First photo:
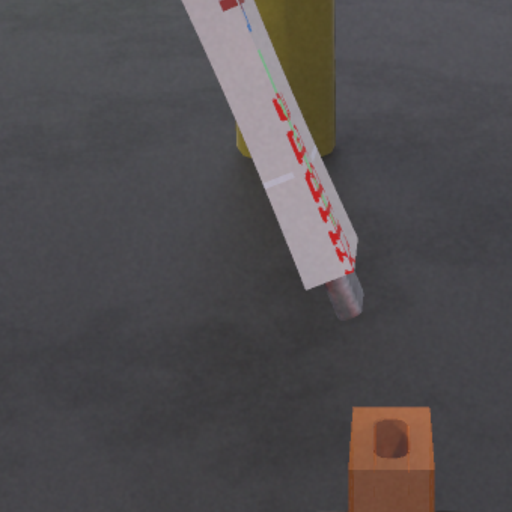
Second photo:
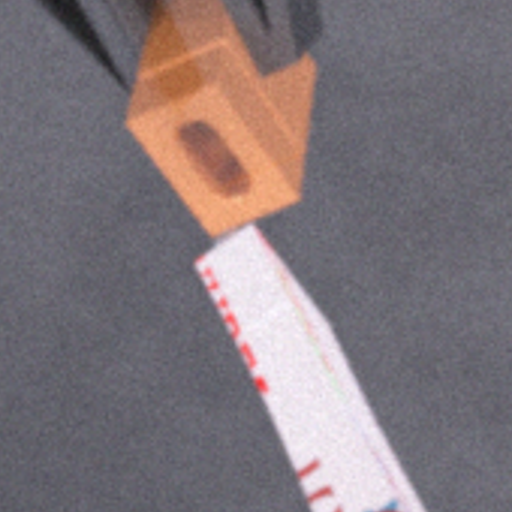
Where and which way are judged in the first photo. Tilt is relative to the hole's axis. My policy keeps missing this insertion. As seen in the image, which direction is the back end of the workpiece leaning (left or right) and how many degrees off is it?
Left, 21.8 degrees

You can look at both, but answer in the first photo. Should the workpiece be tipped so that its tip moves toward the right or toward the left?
Its tip should move toward the left.

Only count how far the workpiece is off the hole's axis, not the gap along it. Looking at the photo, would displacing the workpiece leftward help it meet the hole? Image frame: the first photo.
No

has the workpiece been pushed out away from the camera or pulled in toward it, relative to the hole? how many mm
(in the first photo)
pushed out away from the camera, 1.5 mm

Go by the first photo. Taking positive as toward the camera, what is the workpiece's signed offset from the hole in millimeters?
-1.5 mm

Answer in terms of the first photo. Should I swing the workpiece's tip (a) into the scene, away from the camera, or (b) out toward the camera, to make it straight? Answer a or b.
a
